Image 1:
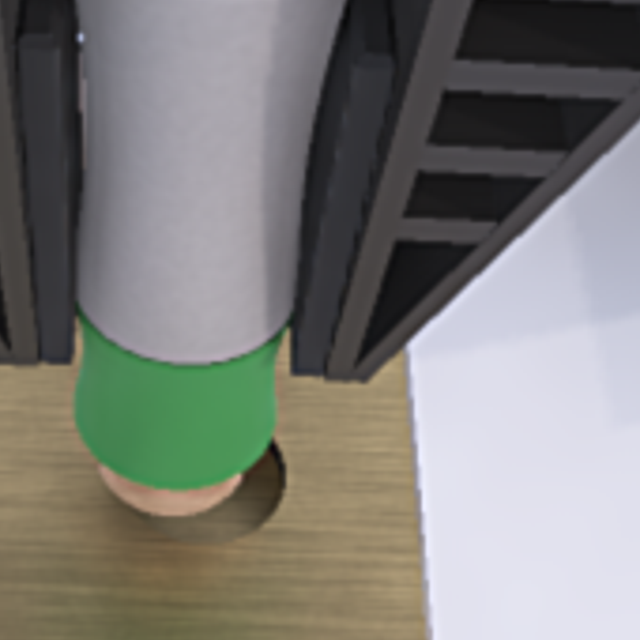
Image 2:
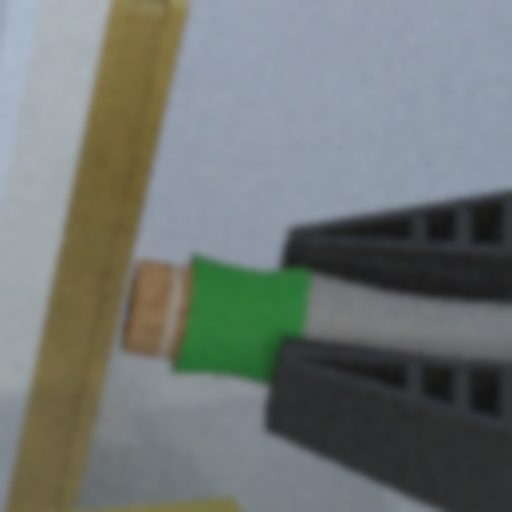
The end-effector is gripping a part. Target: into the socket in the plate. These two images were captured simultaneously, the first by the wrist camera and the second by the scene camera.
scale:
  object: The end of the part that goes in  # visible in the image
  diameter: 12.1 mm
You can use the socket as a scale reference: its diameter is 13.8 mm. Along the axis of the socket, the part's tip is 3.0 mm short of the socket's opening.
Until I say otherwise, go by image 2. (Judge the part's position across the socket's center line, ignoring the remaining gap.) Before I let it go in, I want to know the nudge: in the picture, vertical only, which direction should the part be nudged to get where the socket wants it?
Down

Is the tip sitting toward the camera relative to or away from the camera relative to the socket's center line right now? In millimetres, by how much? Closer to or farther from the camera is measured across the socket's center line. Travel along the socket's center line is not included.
away, 1.7 mm

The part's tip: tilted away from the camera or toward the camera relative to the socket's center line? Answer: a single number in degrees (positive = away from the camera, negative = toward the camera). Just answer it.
-1

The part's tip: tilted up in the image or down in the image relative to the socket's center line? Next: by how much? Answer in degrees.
up, 1°
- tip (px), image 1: [171, 455]
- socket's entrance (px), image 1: [203, 471]
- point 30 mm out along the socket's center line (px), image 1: [234, 213]
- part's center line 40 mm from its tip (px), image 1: [205, 30]
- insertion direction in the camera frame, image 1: [-0.05, 0.50, 0.87]
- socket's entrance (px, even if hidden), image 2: [104, 320]
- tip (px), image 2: [129, 305]
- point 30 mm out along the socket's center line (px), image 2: [343, 352]
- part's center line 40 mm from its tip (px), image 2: [447, 354]
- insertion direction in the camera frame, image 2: [-0.99, -0.14, 0.09]
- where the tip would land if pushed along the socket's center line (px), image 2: [106, 302]
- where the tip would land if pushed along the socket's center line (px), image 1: [169, 474]

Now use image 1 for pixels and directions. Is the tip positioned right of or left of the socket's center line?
left

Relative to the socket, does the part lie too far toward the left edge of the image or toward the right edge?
It lies too far toward the left edge.

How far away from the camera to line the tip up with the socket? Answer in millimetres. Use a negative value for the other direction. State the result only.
0.6
